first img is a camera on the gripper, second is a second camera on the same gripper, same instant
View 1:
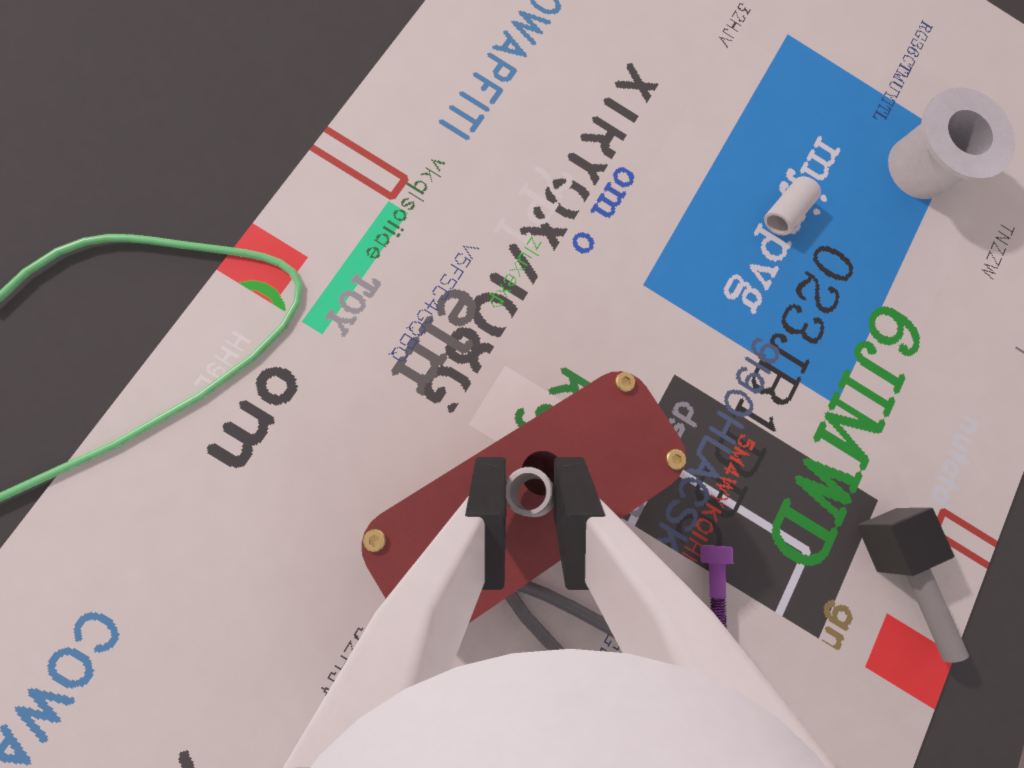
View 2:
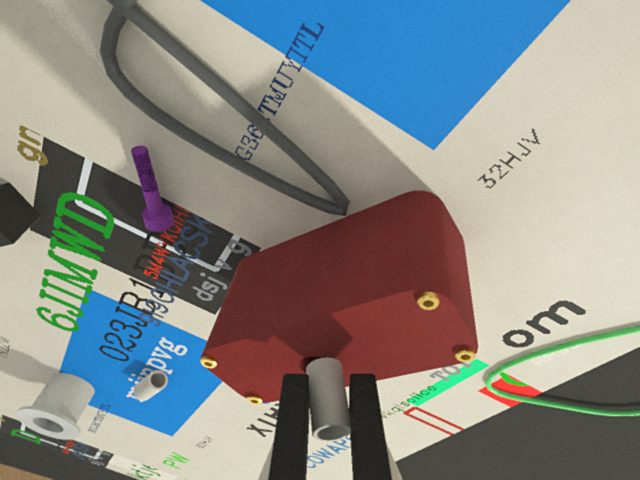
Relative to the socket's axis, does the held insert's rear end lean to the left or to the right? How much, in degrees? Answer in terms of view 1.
left, 14°
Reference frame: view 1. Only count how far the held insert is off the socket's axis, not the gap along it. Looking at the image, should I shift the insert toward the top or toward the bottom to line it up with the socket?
Shift it toward the top of the image.
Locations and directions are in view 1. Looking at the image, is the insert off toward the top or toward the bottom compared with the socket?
It's off toward the bottom of the image.
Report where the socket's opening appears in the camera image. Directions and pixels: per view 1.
[542, 473]
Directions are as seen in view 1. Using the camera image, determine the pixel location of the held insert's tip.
[534, 495]
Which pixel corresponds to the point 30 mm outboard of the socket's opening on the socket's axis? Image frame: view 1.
[564, 465]
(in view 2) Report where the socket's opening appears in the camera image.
[317, 366]
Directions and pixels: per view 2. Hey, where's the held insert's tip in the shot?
[324, 367]
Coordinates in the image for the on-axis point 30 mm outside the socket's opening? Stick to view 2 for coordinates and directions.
[302, 451]
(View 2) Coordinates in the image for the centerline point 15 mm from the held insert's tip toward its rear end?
[329, 409]
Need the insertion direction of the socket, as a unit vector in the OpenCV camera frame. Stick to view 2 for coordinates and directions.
[0.14, -0.65, 0.75]
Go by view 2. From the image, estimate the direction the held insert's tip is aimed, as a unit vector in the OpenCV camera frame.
[-0.11, -0.66, 0.74]
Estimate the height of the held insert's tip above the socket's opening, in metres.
0.0041 m
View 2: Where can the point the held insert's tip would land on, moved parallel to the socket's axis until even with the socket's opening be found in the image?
[326, 357]
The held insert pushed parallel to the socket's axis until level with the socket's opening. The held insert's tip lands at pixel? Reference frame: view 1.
[532, 495]
